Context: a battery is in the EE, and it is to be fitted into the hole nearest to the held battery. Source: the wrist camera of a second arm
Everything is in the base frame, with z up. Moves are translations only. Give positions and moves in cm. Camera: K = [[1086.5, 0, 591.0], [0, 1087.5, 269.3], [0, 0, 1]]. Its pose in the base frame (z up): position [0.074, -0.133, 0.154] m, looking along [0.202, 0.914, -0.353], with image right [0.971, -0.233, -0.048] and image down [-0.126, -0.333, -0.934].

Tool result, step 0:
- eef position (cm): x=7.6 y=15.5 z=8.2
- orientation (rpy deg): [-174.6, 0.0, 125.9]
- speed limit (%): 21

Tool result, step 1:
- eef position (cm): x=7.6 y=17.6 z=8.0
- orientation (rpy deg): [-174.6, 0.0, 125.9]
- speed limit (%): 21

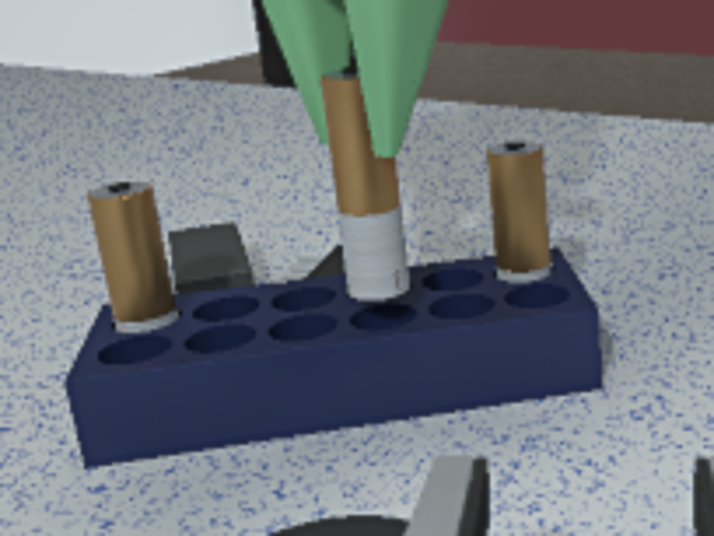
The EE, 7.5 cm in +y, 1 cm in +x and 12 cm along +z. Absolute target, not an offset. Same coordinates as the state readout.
x=8.6 y=25.1 z=20.0
